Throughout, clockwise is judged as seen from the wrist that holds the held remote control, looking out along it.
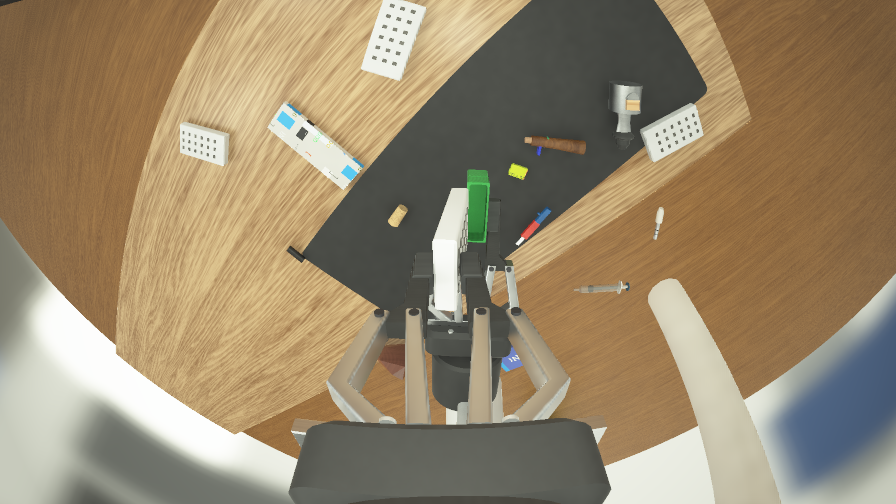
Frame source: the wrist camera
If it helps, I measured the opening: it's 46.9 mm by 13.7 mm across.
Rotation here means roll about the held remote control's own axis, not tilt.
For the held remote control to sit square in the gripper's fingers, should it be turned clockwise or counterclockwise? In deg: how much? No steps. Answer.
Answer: 0°
